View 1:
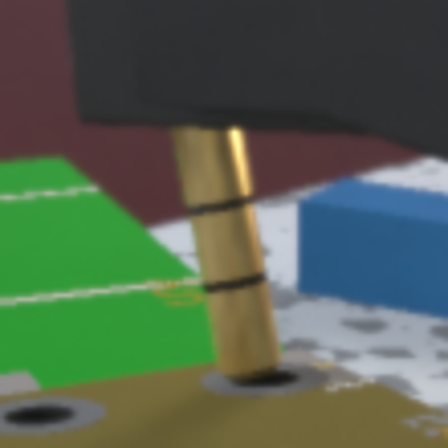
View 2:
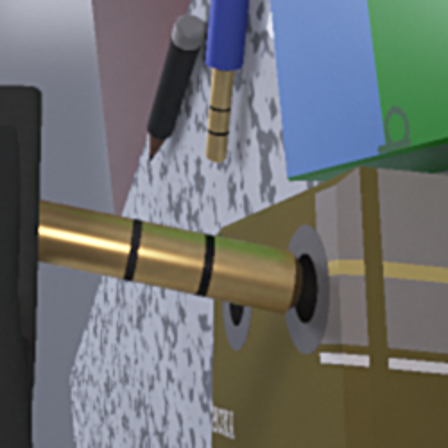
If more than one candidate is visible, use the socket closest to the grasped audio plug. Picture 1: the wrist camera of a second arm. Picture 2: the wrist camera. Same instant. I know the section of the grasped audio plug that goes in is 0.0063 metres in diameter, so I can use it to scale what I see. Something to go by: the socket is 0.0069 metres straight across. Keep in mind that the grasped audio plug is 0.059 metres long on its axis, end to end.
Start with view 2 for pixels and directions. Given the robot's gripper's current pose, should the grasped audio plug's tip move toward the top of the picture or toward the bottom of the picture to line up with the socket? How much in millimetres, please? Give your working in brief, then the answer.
Tip at (296, 284), socket at (305, 288)
Gap along the axis ≈ 0.5 mm
Pushed straight in, it lands at (300, 284)
Its miss has a component of 2.8 px toward the top of the picture
Scale that way ≈ 10.23 px/mm
Offset = 2.8 / 10.23 = 0.3 mm
Final answer: Down, 0.3 mm
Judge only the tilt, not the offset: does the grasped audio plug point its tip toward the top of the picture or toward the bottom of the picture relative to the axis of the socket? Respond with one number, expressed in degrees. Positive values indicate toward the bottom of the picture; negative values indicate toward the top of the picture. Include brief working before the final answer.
Tip at (296, 284)
20 mm back along its center line: (104, 243)
If it were straight, that would be at (103, 265)
The difference has a component of 21.9 px toward the top of the picture
At about 10.0 px/mm, that's 21.9 / 10.0 = 2.2 mm
Its rear end leans asin(2.2 / 20) = 6° that way, so its tip points toward the bottom of the picture
Final answer: 6
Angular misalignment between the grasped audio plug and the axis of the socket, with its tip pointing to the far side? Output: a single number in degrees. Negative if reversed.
-6
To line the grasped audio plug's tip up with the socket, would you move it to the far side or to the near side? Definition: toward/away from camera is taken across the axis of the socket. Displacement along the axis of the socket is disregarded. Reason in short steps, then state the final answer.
View 2: tip at (296, 284), socket at (305, 288)
View 1: tip at (252, 375), socket at (264, 379)
Let g be the gap along the axis, d the offset away from view 2's camera, and s the offset downward in view 2
s ≈ -0.3 mm
In view 2 it looks 0.9 mm out along the axis: 0.93 g + 0.36 d = 0.9
In view 1 it looks -1.2 mm across the axis (right is positive): -0.94 d + 0.35 s = -1.2
Solving: g = 0.5 mm, d = 1.2 mm
Final answer: Near side
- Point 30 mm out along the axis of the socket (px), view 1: (252, 68)
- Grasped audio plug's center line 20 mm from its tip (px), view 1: (214, 172)
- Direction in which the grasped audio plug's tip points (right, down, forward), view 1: [0.19, 0.96, 0.20]
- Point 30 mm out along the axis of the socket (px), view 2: (10, 259)
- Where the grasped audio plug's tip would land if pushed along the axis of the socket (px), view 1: (252, 380)
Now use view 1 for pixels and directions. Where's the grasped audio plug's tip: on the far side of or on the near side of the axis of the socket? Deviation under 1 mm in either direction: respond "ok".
ok
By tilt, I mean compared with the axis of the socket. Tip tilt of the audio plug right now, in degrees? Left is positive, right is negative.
-8°
